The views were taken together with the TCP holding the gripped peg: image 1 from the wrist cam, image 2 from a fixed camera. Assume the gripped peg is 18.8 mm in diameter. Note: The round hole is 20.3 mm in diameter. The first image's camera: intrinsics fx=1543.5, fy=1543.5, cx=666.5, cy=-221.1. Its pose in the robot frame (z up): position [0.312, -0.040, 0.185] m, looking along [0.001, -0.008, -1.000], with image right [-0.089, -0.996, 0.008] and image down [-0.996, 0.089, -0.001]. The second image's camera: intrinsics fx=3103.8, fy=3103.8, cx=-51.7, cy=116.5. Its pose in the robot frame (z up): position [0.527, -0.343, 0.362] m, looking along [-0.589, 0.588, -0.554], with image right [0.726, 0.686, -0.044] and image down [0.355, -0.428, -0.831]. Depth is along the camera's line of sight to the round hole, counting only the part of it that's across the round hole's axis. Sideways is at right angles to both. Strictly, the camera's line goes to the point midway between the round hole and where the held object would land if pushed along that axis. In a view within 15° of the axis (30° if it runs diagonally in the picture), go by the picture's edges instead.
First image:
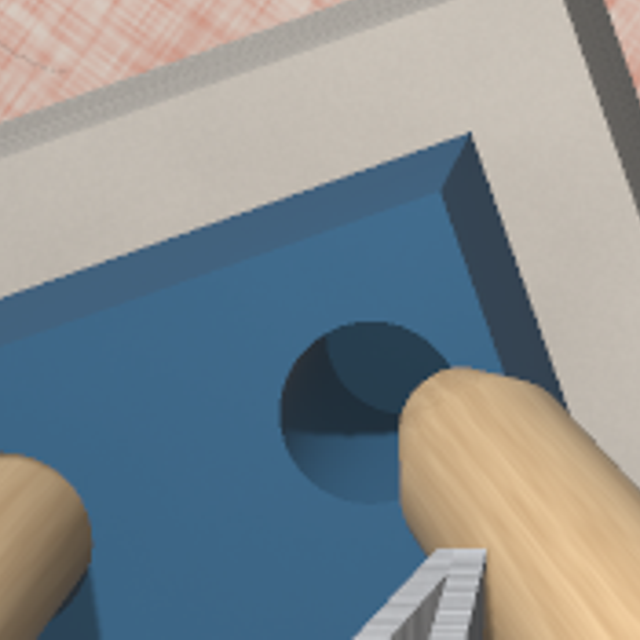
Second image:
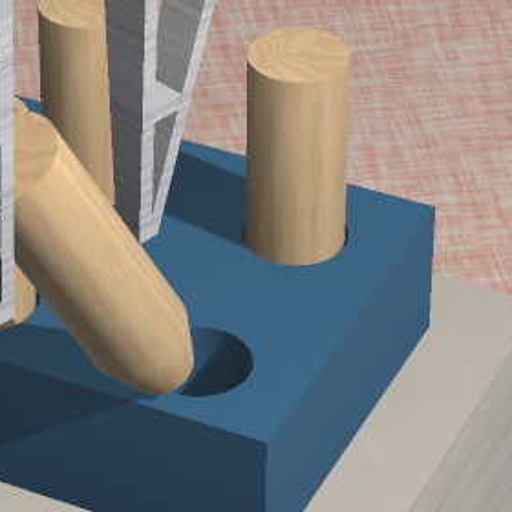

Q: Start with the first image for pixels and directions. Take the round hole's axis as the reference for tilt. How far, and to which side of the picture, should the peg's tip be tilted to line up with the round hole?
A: 28° to the right
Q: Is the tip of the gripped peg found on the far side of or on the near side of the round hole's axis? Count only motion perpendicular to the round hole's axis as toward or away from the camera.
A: Near side
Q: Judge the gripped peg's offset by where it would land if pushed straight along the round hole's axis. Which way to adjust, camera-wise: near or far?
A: Far.
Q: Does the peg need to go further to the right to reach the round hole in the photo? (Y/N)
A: N
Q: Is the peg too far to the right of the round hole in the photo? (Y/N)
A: Y
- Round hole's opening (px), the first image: [371, 412]
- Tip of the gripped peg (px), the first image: [450, 419]
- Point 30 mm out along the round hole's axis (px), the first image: [310, 546]
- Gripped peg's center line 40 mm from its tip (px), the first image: [614, 631]
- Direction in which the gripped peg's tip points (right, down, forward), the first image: [-0.47, -0.09, 0.88]
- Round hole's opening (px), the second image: [196, 361]
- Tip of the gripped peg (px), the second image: [163, 367]
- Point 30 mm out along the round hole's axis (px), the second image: [197, 226]
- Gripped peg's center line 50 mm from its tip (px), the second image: [44, 208]
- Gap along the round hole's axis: 4.5 mm
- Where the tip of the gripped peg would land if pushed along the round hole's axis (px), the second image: [163, 386]
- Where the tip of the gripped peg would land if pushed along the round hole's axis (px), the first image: [455, 403]
